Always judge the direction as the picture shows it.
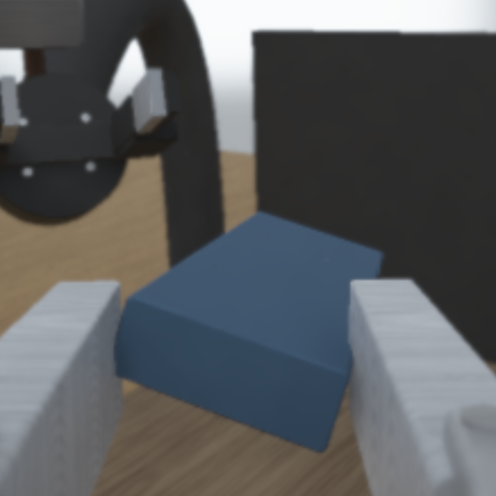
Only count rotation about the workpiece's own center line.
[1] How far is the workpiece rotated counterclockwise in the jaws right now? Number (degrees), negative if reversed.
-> -17
